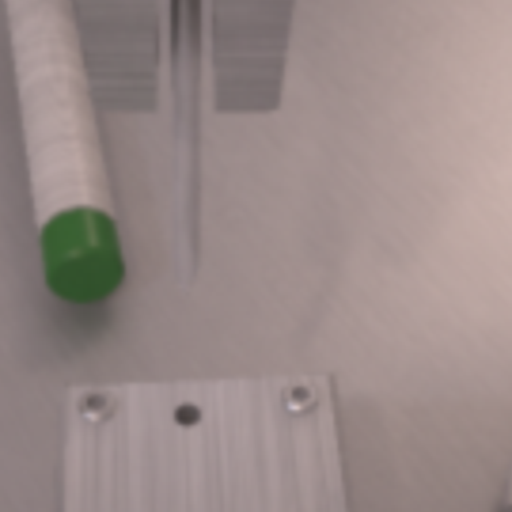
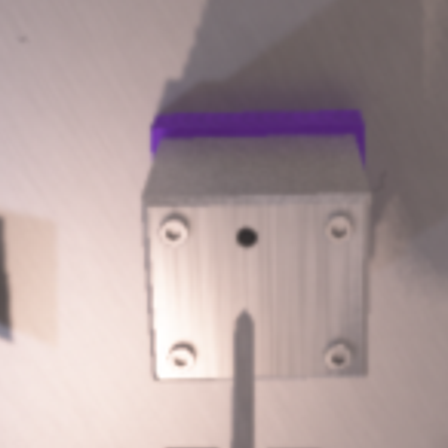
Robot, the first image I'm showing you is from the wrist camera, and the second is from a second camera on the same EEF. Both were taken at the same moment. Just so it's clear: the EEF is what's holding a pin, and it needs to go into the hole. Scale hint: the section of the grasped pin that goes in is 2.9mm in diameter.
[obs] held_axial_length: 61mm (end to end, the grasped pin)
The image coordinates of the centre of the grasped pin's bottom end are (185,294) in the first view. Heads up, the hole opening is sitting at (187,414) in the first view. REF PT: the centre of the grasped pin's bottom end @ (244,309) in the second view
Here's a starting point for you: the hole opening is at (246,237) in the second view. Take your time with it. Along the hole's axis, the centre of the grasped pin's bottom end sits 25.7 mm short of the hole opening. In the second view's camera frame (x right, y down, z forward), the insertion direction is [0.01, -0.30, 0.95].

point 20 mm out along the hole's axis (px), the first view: (185,317)
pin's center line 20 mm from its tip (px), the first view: (185,177)
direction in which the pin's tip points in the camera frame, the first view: [0.00, 0.74, 0.67]
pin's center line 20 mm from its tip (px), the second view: (243,382)
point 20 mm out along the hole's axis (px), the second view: (244,286)
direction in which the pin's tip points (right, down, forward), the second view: [-0.01, -0.34, 0.94]
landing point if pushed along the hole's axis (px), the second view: (247,244)
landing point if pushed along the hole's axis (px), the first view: (188,422)
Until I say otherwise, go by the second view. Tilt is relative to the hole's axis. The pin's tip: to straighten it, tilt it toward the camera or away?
Away, by 2.7°.
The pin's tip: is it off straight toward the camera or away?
Toward, by 2.7°.
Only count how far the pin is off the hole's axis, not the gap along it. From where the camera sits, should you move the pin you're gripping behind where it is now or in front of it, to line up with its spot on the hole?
In front
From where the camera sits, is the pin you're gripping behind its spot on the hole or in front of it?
Behind
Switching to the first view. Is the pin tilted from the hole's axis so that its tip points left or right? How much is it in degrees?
0.9° left
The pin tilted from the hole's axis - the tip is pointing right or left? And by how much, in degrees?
0.9° left
